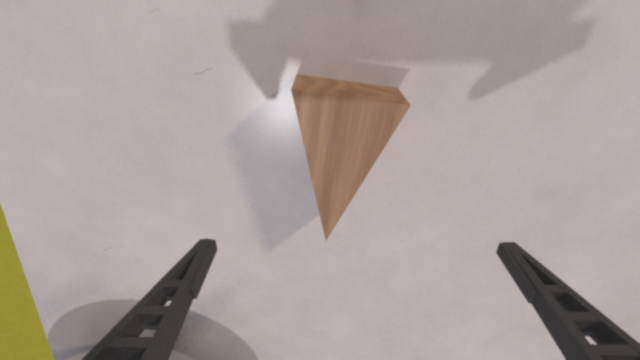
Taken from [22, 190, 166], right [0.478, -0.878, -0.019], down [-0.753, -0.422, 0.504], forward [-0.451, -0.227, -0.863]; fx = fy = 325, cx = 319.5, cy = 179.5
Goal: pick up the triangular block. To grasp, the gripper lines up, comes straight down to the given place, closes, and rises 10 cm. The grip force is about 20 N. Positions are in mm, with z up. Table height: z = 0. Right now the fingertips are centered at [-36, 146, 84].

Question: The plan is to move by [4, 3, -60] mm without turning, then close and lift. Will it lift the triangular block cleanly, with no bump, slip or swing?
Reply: Yes
